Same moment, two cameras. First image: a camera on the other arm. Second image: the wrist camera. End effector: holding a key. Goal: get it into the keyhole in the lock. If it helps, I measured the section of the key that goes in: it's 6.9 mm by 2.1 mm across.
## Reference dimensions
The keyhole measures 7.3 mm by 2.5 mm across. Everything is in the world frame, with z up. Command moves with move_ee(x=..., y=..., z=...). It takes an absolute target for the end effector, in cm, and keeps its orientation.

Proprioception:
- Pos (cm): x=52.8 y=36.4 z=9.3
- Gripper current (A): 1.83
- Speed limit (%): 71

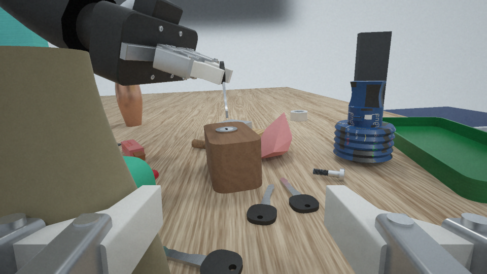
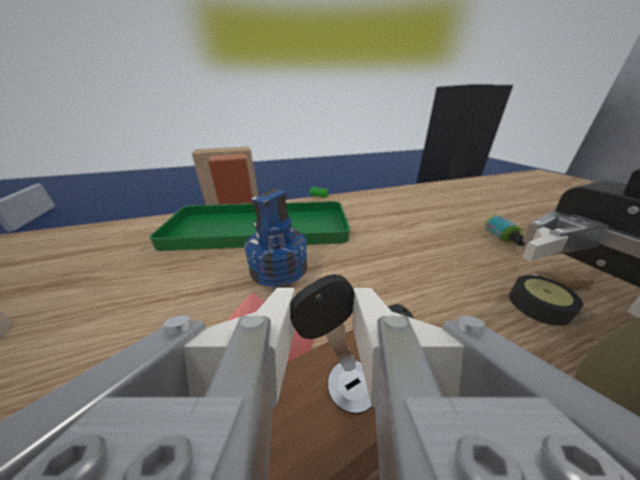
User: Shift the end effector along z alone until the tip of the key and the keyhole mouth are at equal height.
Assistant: move_ee(x=52.8, y=36.4, z=8.2)
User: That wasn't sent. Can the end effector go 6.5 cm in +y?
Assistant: move_ee(x=52.8, y=42.9, z=9.3)
